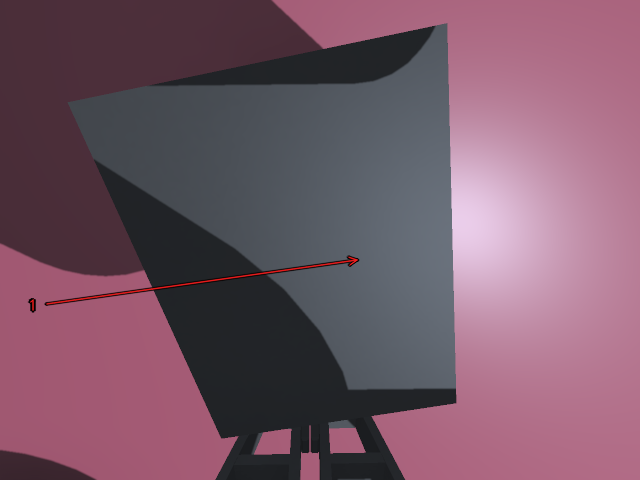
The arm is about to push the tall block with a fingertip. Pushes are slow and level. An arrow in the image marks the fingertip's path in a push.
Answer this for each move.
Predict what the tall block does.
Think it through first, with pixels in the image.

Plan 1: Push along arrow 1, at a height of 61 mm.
Center of mass: [307, 194]
Path: [46, 303] to [357, 260]
The push is 61 mm up, and the edge of the base is 15 mm past the center of mass.
Tipping takes table friction over about 0.2, and most tables have more.
Answer: It starts to tip over.
